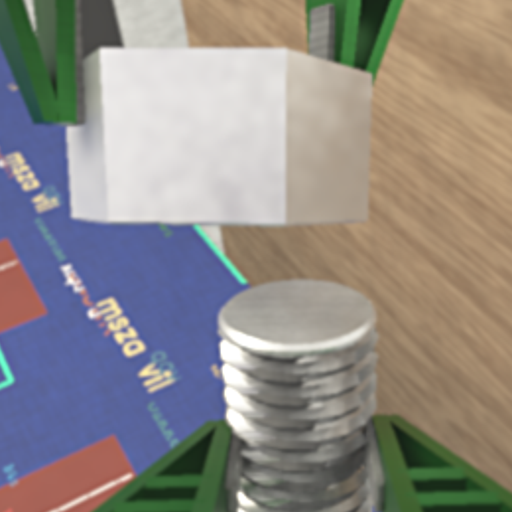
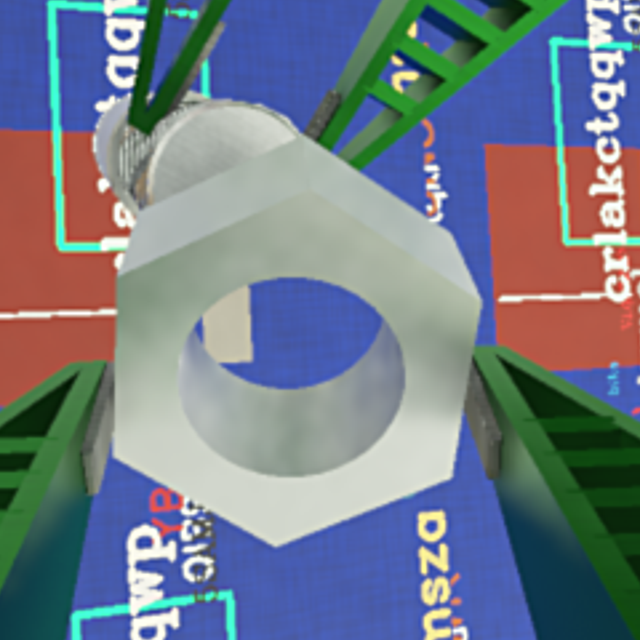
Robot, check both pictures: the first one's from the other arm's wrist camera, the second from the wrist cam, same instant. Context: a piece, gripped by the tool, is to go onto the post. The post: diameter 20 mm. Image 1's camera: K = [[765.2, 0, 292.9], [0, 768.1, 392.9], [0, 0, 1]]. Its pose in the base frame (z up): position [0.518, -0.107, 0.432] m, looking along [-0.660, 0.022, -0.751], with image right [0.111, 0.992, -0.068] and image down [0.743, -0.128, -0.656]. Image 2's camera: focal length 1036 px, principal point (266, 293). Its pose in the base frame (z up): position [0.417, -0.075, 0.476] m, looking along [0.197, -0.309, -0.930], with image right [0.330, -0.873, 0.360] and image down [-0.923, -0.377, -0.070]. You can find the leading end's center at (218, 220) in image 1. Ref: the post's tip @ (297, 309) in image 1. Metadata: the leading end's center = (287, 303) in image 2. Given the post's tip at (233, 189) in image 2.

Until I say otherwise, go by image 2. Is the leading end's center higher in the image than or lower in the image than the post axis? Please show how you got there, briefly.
Leading end at (287, 303), post at (233, 189)
Gap along the axis ≈ 8.7 mm
Pushed straight on, it lands at (271, 289)
Its miss has a component of 101.2 px down in the image
Scale that way ≈ 8.81 px/mm
Offset = 101.2 / 8.81 = 11.5 mm
=> lower
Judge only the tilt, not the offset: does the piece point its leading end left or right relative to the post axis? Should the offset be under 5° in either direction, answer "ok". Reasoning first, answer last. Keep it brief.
Leading end at (287, 303)
10 mm back along its center line: (289, 346)
If it were straight, that would be at (309, 323)
The difference has a component of 18.7 px left
At about 10.08 px/mm, that's 18.7 / 10.08 = 1.9 mm
Its back end leans asin(1.9 / 10) = 11° that way, so its leading end points right
=> right
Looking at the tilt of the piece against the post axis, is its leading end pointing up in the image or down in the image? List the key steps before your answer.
Leading end at (287, 303)
10 mm back along its center line: (289, 346)
If it were straight, that would be at (309, 323)
The difference has a component of 23.9 px down in the image
At about 10.08 px/mm, that's 23.9 / 10.08 = 2.4 mm
Its back end leans asin(2.4 / 10) = 14° that way, so its leading end points up in the image
=> up
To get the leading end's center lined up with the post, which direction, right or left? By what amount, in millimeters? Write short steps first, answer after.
Leading end at (287, 303), post at (233, 189)
Gap along the axis ≈ 8.7 mm
Pushed straight on, it lands at (271, 289)
Its miss has a component of 37.5 px right
Scale that way ≈ 8.73 px/mm
Offset = 37.5 / 8.73 = 4.3 mm
=> left, 4.3 mm
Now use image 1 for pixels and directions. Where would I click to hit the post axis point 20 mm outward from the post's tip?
(291, 140)
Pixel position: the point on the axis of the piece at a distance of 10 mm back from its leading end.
(217, 136)
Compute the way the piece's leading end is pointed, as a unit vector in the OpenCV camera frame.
[-0.01, 0.97, 0.25]
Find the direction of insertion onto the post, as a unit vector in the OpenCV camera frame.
[0.03, 0.85, 0.52]
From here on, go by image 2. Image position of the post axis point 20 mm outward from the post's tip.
(268, 206)
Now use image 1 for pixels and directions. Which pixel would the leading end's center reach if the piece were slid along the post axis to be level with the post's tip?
(224, 285)
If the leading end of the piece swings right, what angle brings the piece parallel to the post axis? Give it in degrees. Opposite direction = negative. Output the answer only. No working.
3
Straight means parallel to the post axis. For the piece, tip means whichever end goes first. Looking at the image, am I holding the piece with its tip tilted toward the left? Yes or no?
Yes
